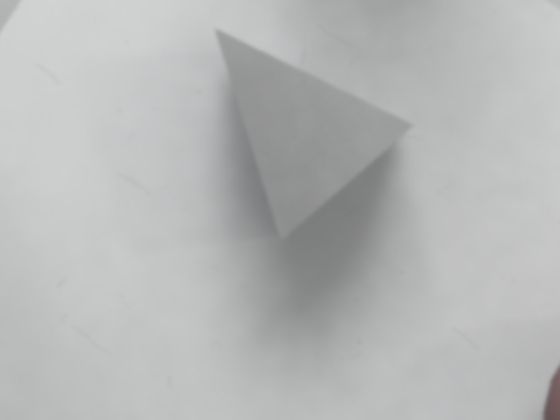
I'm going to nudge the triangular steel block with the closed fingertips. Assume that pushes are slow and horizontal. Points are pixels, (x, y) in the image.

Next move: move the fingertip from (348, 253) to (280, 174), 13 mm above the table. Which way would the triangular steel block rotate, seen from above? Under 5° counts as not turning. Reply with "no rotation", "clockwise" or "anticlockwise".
clockwise
